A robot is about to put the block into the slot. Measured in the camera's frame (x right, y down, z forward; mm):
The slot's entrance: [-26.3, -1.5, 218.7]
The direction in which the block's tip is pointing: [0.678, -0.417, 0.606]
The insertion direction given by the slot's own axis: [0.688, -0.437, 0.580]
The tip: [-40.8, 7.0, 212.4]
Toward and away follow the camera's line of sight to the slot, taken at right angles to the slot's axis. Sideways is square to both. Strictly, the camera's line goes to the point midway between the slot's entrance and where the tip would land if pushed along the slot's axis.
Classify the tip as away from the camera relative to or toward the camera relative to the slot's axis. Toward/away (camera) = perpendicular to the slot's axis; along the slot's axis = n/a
away
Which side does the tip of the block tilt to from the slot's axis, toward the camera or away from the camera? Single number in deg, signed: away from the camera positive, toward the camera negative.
1.8
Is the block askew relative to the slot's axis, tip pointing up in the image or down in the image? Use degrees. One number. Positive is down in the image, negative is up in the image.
0.8
